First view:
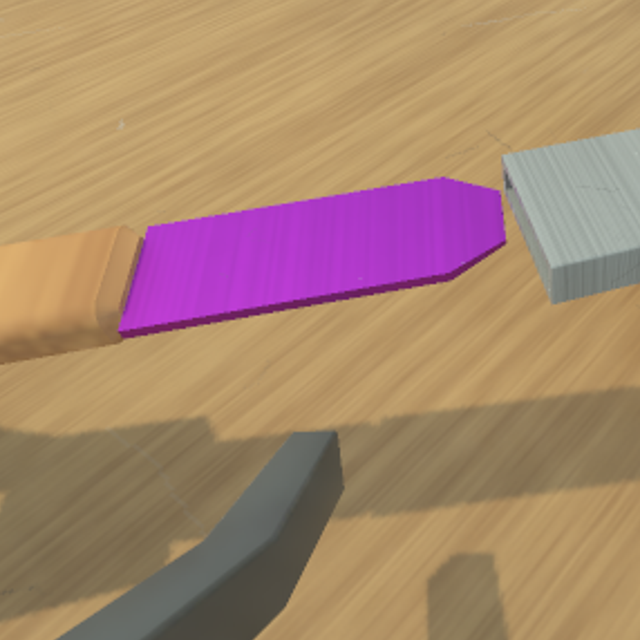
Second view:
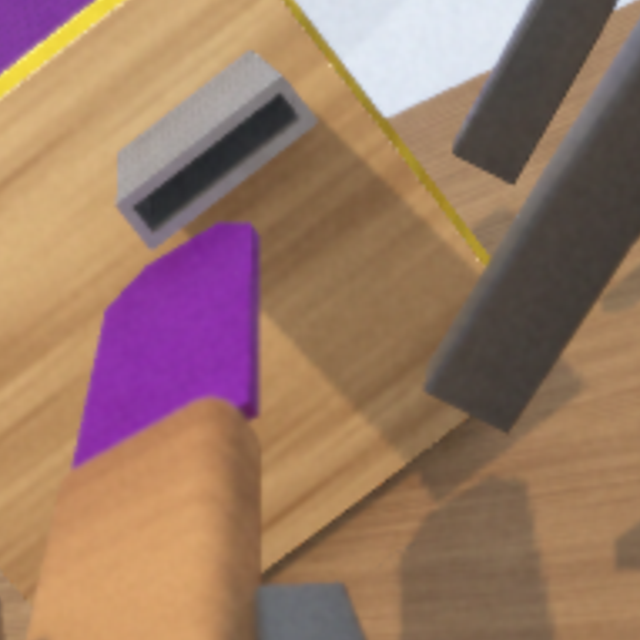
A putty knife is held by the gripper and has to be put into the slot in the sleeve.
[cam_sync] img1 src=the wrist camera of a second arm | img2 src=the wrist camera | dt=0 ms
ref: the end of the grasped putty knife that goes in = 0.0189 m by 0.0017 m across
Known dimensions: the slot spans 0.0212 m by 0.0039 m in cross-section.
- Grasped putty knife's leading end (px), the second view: [184, 246]

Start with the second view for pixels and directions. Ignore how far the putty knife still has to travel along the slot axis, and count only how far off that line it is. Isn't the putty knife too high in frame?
No

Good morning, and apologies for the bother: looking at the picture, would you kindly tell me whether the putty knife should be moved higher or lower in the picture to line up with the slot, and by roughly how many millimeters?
Higher, by 9.3 mm
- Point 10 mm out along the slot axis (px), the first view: [449, 242]
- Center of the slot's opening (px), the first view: [525, 225]

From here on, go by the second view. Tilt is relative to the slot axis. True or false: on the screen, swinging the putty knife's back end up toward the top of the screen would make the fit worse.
False

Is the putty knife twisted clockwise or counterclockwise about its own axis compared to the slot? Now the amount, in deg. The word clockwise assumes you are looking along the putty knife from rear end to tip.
5 degrees clockwise

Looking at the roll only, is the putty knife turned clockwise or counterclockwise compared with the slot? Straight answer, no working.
Clockwise
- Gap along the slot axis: 1.1 mm
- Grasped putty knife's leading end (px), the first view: [503, 216]
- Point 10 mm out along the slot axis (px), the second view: [221, 175]
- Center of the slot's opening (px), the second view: [216, 163]
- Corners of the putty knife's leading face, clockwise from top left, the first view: [499, 190], [500, 194], [506, 243], [505, 239]
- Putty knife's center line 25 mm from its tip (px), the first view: [326, 247]
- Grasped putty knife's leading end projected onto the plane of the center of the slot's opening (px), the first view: [510, 215]

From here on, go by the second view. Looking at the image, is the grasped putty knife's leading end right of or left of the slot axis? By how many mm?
3.7 mm left

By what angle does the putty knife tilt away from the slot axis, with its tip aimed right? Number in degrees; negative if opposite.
4
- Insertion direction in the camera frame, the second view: [-0.06, -0.12, 0.99]
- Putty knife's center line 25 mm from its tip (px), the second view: [174, 337]
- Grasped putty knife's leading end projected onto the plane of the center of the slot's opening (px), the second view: [184, 245]
